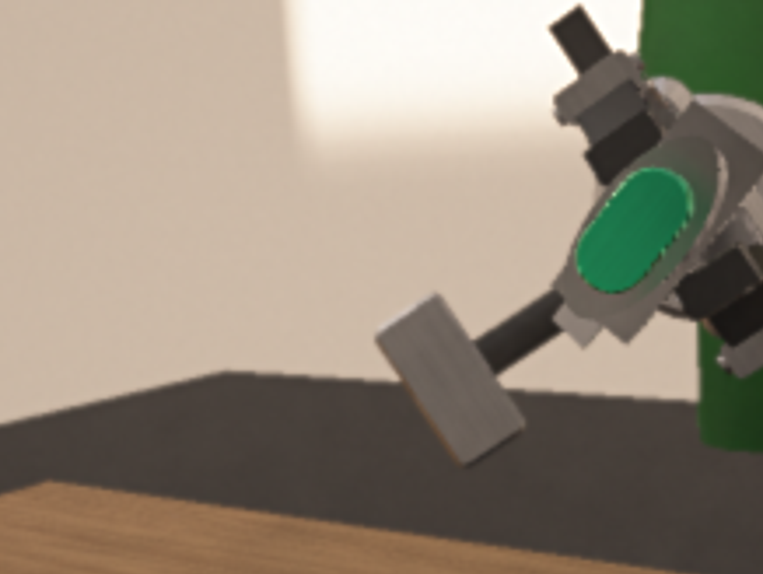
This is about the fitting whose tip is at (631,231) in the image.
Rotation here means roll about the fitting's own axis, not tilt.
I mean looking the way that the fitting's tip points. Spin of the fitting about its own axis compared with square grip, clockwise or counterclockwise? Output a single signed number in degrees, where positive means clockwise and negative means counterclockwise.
18
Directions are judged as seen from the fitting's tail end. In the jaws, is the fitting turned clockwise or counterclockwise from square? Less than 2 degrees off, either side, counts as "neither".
Clockwise
